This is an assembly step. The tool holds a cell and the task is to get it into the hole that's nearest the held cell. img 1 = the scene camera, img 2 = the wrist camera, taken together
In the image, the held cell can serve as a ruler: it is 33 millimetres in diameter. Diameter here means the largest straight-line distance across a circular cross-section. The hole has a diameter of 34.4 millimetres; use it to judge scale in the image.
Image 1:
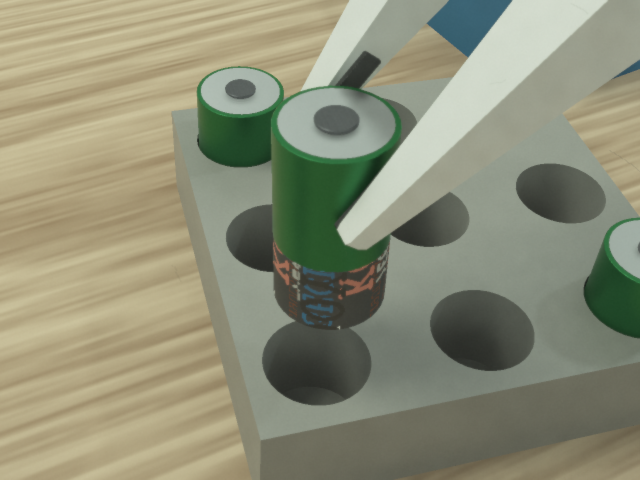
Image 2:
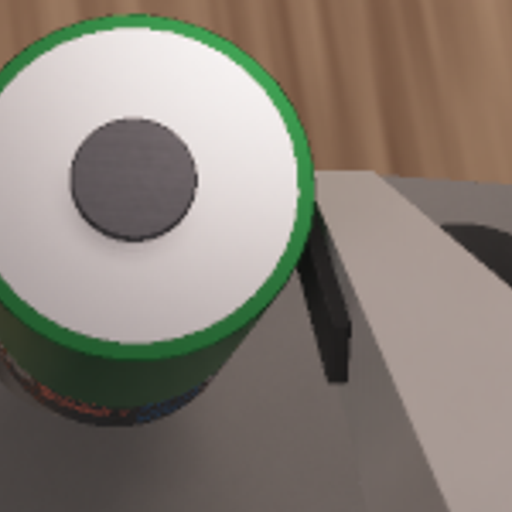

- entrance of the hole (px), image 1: (316, 360)
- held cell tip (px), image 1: (329, 288)
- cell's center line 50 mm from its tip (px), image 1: (334, 156)
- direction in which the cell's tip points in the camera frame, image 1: [-0.02, 0.72, 0.69]
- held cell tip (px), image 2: (112, 302)
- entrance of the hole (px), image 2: (84, 306)
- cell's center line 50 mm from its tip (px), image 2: (127, 210)
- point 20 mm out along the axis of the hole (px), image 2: (81, 283)
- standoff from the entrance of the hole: 27.6 mm
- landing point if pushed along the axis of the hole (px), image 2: (112, 331)
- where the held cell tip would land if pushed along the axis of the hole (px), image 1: (323, 347)

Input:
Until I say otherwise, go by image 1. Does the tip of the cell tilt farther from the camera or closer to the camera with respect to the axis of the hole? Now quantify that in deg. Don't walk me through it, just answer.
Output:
closer, 1 degree

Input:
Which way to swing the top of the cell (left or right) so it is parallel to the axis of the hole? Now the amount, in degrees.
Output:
right, 2 degrees

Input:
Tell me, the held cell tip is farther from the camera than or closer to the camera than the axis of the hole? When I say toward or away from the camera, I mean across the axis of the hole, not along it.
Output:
farther

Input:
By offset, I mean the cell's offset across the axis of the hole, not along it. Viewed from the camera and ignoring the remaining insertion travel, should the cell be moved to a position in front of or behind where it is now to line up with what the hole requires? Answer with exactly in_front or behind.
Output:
in_front

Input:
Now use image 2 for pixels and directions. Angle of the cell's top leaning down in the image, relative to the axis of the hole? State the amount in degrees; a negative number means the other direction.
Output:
-1

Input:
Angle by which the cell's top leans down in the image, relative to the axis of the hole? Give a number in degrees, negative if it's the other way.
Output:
-1
